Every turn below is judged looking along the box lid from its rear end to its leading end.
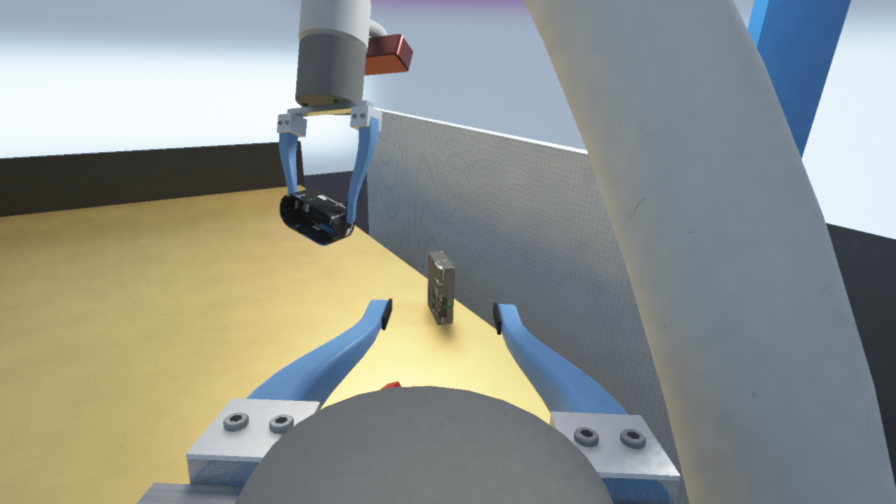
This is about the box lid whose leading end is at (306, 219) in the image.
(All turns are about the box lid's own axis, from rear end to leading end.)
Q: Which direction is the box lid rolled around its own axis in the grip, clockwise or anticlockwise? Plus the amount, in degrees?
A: 24° anticlockwise
